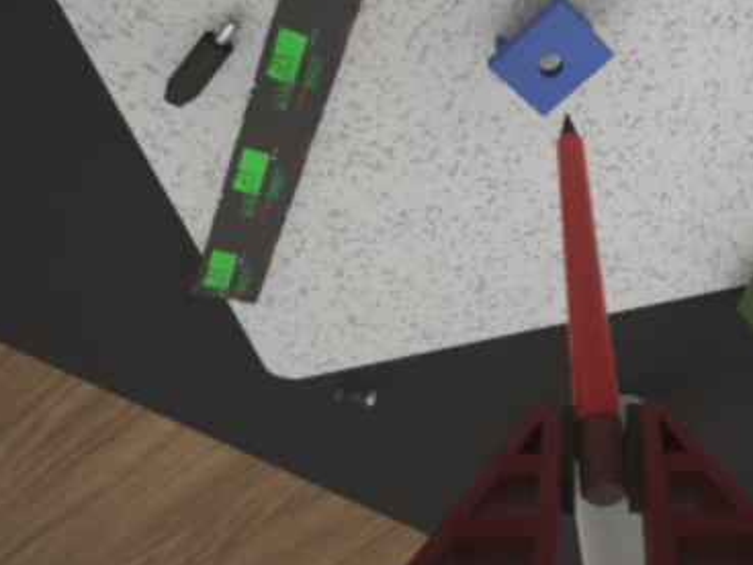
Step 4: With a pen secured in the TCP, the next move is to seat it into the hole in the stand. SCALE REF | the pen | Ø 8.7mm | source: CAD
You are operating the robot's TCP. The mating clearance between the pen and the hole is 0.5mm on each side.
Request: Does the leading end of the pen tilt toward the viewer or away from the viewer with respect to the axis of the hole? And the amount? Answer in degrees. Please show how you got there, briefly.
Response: Leading end at [566, 113]
50 mm back along its center line: [575, 203]
If it were straight, that would be at [592, 202]
The difference has a component of 3.5 px toward the viewer
At about 2.96 px/mm, that's 3.5 / 2.96 = 1.2 mm
Its tail end leans asin(1.2 / 50) = 1° that way, so its leading end points away from the viewer
=> 1° away
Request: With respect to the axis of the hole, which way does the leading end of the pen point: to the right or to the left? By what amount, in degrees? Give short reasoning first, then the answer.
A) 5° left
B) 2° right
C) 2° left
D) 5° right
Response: Leading end at [566, 113]
50 mm back along its center line: [575, 203]
If it were straight, that would be at [592, 202]
The difference has a component of 16.2 px to the left
At about 3.72 px/mm, that's 16.2 / 3.72 = 4.4 mm
Its tail end leans asin(4.4 / 50) = 5° that way, so its leading end points to the right
=> D
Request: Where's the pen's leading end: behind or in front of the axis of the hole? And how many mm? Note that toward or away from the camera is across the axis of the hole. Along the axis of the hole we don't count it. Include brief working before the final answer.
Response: Leading end at [566, 113], hole at [551, 66]
Gap along the axis ≈ 43.9 mm
Pushed straight in, it lands at [551, 58]
Its miss has a component of 7.6 px toward the viewer
Scale that way ≈ 2.37 px/mm
Offset = 7.6 / 2.37 = 3.2 mm
=> 3.2 mm in front
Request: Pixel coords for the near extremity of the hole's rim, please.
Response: [547, 55]
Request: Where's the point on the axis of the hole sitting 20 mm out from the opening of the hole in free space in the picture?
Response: [557, 89]
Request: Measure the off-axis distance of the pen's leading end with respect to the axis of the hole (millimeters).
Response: 3.3
